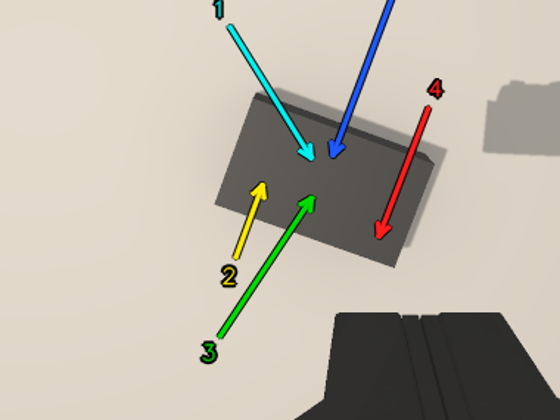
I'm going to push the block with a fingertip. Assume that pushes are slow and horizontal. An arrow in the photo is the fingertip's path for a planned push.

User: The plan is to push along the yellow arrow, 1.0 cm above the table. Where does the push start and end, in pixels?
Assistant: From (235, 257) to (262, 184)

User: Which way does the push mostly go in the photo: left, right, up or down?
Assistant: up

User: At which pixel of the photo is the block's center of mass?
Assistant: (323, 178)

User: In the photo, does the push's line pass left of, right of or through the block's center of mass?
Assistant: Left of it

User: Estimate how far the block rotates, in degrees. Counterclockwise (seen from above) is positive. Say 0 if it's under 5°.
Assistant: -19
